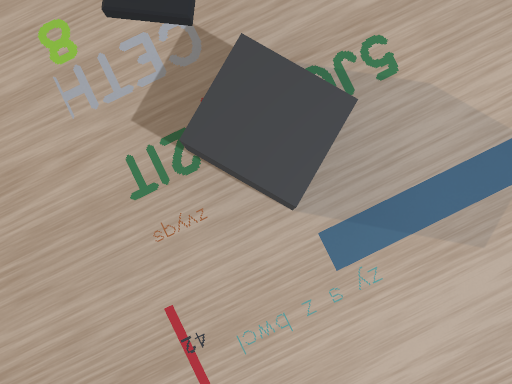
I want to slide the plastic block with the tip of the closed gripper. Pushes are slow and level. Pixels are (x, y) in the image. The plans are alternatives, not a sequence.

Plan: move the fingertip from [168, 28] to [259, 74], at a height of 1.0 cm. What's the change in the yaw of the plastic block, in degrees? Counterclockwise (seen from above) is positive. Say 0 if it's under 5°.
-10

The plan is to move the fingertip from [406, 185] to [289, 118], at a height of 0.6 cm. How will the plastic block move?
It slides, and turns counterclockwise by about 25° (seen from above).

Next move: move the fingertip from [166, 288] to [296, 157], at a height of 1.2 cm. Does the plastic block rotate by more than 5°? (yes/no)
yes

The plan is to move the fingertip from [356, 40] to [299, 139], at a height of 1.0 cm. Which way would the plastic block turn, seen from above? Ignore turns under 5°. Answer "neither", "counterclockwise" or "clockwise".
clockwise

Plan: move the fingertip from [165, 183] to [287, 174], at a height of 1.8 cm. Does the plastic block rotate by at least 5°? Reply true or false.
true

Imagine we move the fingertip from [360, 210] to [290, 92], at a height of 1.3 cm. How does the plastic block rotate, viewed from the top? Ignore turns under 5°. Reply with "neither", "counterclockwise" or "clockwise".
counterclockwise
